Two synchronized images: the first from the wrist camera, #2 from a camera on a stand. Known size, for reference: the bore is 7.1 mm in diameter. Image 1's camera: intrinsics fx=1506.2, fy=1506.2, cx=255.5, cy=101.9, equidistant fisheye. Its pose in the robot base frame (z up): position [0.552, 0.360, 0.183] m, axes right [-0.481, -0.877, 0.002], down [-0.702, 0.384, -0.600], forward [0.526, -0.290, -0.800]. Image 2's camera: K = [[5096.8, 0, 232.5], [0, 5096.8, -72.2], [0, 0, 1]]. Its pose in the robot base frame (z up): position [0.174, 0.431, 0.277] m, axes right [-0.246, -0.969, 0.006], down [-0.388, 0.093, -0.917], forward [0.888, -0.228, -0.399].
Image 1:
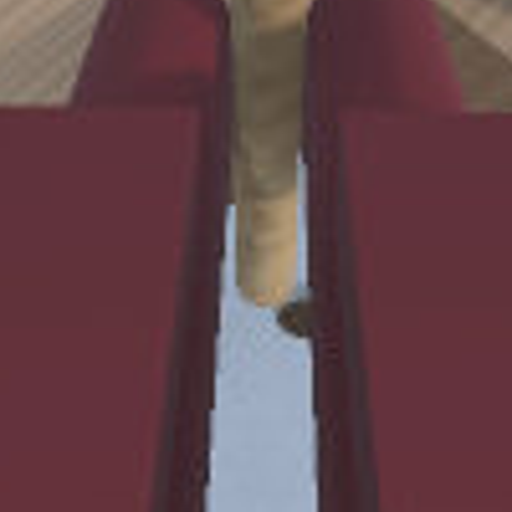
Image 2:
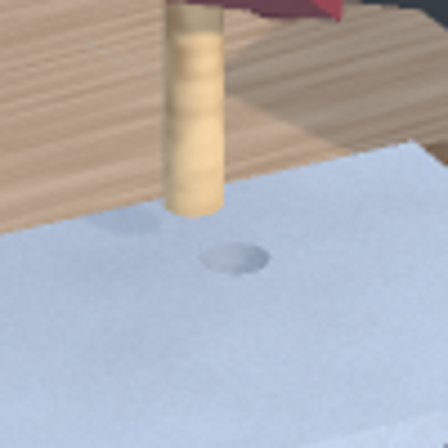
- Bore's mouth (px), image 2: (235, 258)

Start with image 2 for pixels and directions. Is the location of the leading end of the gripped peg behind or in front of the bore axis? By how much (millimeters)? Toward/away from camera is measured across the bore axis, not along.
Behind, 1.5 mm

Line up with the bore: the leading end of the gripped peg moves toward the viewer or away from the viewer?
Toward
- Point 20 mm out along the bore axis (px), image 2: (236, 79)
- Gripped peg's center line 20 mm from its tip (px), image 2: (193, 22)
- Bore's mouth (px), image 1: (307, 310)
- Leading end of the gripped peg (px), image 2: (193, 203)
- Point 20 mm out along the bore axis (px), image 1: (313, 210)
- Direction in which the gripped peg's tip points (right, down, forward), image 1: [0.00, 0.60, 0.80]
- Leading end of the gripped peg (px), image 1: (265, 281)
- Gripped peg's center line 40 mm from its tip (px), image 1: (268, 39)
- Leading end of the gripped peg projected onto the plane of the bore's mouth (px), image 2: (192, 251)
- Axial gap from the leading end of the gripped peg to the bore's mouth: 5.5 mm
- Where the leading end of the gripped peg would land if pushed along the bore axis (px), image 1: (265, 307)

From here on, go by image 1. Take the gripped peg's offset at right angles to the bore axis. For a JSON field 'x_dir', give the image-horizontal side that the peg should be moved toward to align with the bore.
right

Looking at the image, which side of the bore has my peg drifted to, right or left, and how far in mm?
Left, 4.6 mm
